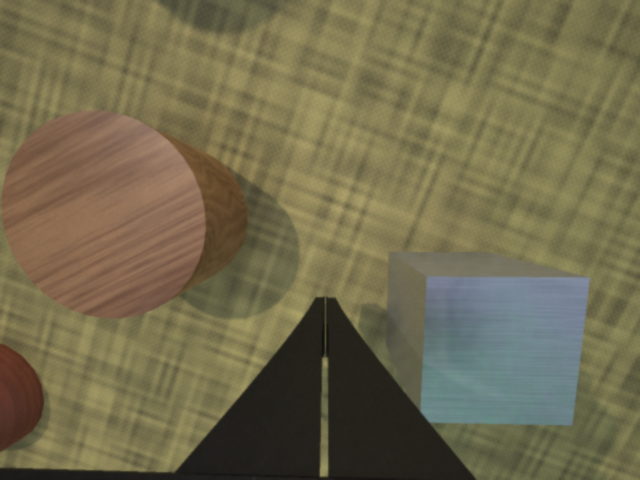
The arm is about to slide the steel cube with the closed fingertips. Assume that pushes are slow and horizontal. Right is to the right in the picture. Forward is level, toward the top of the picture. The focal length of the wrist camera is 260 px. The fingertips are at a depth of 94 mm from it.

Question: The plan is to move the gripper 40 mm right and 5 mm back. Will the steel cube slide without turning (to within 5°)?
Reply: Yes

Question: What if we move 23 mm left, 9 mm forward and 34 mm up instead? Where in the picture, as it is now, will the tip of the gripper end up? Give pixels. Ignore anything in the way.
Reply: (225, 329)

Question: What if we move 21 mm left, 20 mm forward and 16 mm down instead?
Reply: (274, 250)

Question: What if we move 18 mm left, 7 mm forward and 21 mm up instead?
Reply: (261, 315)

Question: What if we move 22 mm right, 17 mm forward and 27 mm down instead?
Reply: (373, 252)

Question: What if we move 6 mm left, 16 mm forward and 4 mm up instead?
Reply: (309, 271)

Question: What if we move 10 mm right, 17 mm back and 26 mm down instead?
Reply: (346, 325)

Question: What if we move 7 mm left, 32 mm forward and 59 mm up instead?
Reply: (269, 246)
